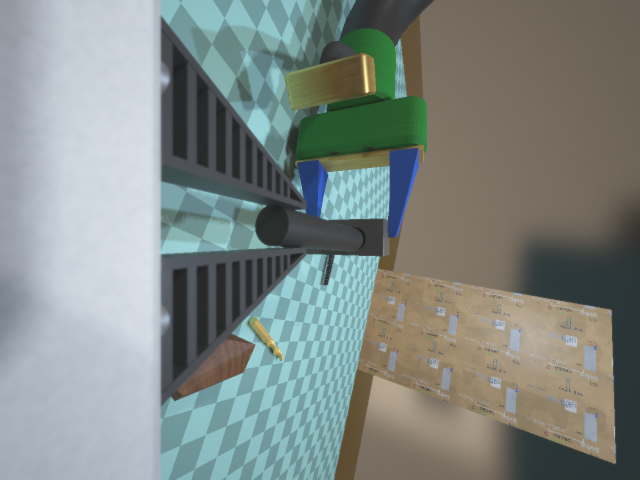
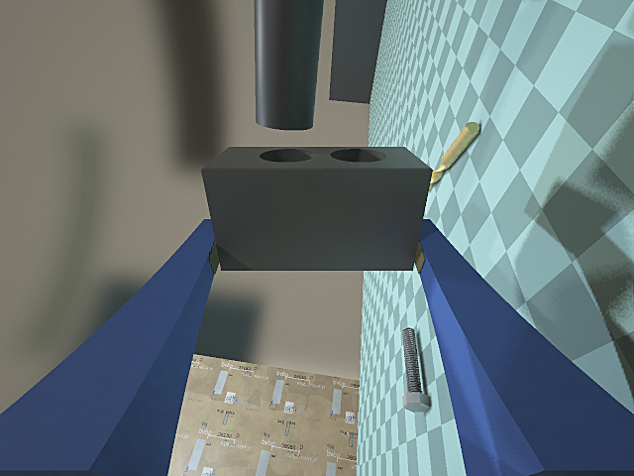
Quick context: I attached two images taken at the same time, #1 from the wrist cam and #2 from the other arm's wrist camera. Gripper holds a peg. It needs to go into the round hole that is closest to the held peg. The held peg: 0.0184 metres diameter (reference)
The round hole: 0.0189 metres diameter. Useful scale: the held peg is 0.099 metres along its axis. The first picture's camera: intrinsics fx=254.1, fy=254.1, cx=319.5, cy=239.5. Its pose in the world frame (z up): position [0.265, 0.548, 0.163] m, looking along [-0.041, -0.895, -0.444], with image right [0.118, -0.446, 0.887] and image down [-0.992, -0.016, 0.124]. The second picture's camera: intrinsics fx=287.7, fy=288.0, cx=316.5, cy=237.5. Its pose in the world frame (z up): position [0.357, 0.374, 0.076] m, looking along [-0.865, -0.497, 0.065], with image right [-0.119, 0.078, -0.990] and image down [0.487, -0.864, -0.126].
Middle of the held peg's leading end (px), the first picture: (351, 239)
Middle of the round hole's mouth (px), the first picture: (354, 238)
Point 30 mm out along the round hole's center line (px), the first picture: (343, 238)
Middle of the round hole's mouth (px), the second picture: (287, 155)
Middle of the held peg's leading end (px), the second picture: (284, 123)
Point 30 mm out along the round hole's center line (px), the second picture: (282, 49)
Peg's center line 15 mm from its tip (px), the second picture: (286, 70)
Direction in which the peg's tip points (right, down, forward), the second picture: [-0.10, 0.84, 0.54]
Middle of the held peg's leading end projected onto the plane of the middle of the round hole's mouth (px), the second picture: (286, 154)
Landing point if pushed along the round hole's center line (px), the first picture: (354, 239)

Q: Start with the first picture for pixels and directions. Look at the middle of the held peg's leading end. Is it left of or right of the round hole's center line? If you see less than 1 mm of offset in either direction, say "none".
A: none

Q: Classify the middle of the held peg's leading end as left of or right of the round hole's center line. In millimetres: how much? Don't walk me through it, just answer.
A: Right, 1 mm

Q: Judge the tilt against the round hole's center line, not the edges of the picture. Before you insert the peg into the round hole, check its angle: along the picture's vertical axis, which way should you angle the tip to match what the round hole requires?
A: Up

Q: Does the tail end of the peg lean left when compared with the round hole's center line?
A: Yes

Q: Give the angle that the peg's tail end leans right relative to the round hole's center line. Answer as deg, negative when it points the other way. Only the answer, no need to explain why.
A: -6

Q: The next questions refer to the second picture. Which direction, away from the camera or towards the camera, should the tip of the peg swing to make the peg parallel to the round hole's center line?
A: Towards

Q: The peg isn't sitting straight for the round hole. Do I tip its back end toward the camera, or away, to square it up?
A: Away

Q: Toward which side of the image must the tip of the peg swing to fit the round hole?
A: Right
